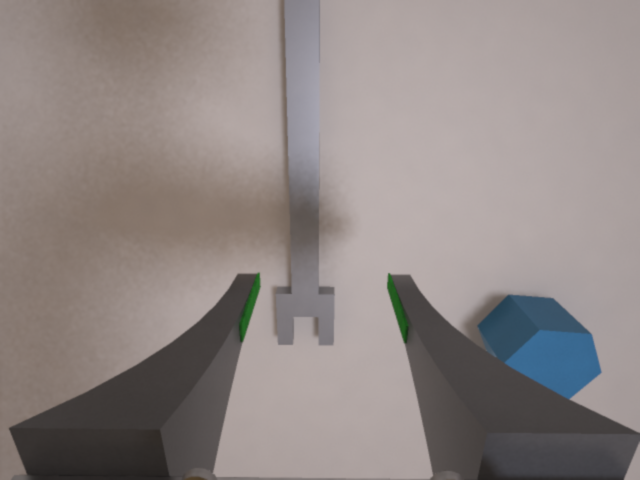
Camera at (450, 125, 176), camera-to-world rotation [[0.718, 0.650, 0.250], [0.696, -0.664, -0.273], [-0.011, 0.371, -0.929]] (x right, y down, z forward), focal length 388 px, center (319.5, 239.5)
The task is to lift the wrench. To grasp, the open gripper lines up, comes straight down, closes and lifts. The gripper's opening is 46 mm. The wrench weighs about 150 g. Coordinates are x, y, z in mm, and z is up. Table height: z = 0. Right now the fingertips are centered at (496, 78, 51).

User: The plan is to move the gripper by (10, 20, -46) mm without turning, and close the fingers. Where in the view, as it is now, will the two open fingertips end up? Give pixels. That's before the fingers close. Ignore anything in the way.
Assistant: (319, 219) and (418, 219)

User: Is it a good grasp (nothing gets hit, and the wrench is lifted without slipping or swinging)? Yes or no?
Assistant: No
